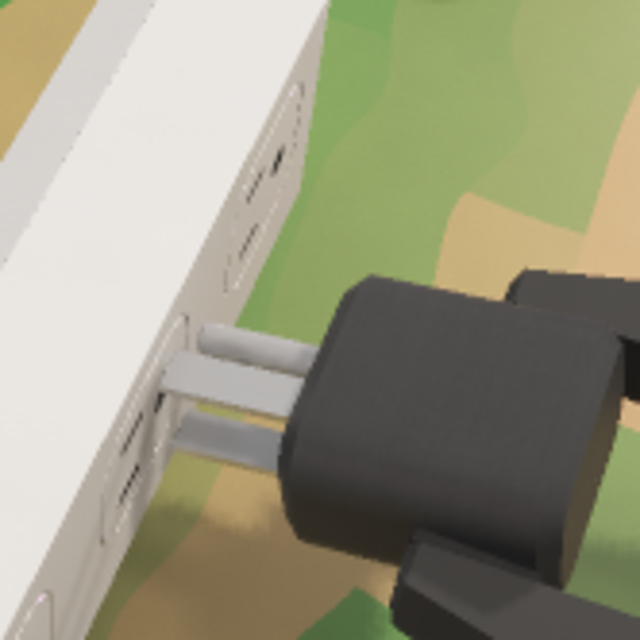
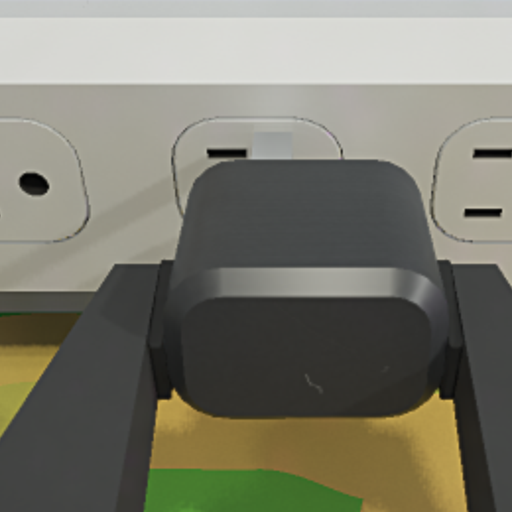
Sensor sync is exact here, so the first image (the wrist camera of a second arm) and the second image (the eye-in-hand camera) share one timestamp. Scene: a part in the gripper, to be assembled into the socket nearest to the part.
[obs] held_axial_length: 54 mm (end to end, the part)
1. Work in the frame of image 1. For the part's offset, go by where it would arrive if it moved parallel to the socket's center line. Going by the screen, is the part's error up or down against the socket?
The error is up on the screen.

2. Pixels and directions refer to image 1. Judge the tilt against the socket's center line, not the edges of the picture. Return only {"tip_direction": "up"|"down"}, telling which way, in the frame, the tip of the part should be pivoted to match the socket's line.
{"tip_direction": "up"}

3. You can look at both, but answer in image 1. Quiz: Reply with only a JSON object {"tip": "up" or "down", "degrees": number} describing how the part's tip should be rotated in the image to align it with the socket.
{"tip": "up", "degrees": 6}

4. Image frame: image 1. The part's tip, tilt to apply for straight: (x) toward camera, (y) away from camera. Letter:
x

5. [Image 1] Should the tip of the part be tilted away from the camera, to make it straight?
No
